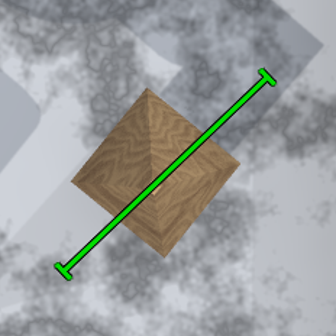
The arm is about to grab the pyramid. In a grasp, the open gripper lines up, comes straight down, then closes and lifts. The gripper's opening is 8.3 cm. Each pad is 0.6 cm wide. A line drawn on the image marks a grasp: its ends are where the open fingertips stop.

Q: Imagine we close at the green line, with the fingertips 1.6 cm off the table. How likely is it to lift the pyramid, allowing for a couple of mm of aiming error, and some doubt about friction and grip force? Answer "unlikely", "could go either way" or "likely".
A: likely
